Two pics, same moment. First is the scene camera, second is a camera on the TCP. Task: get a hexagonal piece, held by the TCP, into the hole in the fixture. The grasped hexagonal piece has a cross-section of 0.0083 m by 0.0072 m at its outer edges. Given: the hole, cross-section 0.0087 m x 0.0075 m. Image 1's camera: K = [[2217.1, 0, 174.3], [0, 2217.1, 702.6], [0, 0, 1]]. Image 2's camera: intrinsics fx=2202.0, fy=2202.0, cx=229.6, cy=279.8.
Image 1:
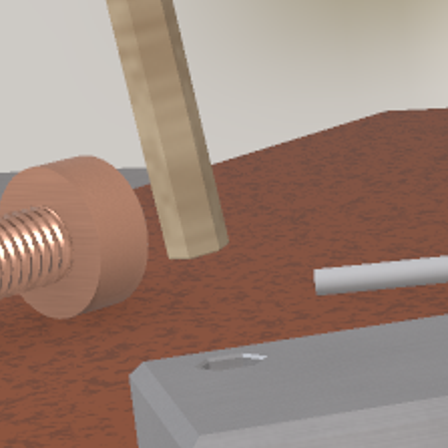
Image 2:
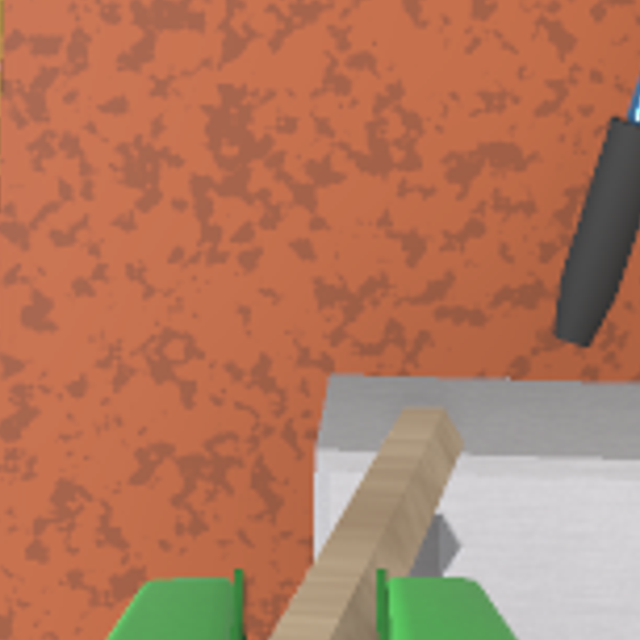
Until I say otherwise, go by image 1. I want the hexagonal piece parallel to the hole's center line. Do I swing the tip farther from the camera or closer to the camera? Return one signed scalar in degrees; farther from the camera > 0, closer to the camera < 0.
-1
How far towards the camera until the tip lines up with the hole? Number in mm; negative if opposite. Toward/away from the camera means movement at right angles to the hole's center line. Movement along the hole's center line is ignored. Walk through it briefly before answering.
Image 1: tip at (199, 251), hole at (230, 361)
Image 2: tip at (424, 441), hole at (421, 547)
Let g be the gap along the axis, d the offset away from image 1's camera, and s the offset to the right in image 1
s ≈ -2.3 mm
In image 1 it looks 14.8 mm out along the axis: 0.98 g + 0.21 d = 14.8
In image 2 it looks -11.0 mm out along the axis: 0.28 g - 0.94 d + 0.17 s = -11.0
Solving: g = 11.9 mm, d = 14.8 mm
=> 14.8
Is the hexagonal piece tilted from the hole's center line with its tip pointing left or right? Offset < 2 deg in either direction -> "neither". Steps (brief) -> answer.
Tip at (199, 251)
30 mm back along its center line: (144, 21)
If it were straight, that would be at (171, 15)
The difference has a component of 27.4 px left
At about 7.87 px/mm, that's 27.4 / 7.87 = 3.5 mm
Its tail end leans asin(3.5 / 30) = 7° that way, so its tip points right
=> Right
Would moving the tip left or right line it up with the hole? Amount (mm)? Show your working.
Tip at (199, 251), hole at (230, 361)
Gap along the axis ≈ 12.0 mm
Pushed straight in, it lands at (210, 341)
Its miss has a component of 17.8 px left
Scale that way ≈ 7.66 px/mm
Offset = 17.8 / 7.66 = 2.3 mm
=> Right, 2.3 mm
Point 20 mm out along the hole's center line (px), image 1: (212, 203)
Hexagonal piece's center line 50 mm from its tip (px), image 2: (354, 581)
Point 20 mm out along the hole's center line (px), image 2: (421, 603)
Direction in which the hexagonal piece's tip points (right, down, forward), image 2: [0.20, -0.16, 0.97]
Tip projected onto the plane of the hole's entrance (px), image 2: (424, 415)
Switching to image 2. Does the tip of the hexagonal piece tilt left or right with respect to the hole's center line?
Right
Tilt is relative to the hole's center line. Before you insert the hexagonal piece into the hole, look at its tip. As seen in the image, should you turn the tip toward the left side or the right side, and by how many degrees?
The left side, 7 degrees
